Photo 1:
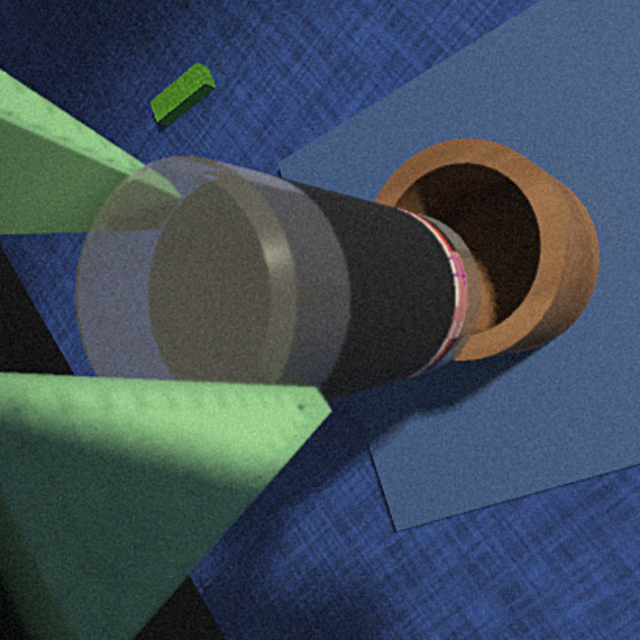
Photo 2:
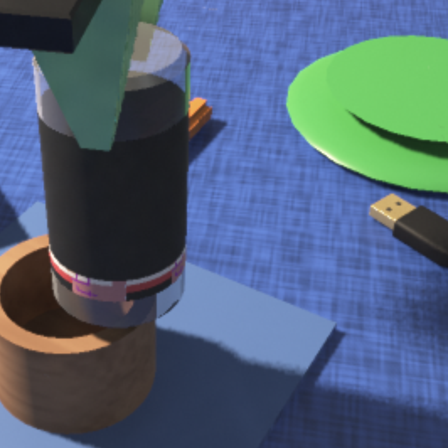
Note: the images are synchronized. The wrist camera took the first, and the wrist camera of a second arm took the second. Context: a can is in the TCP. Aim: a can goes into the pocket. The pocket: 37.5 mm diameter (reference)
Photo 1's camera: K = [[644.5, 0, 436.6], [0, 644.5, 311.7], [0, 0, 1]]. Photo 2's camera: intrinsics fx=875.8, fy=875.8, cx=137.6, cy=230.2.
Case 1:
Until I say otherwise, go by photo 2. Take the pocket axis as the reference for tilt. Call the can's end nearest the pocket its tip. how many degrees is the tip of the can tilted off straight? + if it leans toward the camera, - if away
+4°

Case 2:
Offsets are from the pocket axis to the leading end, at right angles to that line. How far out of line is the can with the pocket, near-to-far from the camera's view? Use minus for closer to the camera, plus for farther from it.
-3.8 mm

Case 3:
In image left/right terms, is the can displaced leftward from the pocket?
No
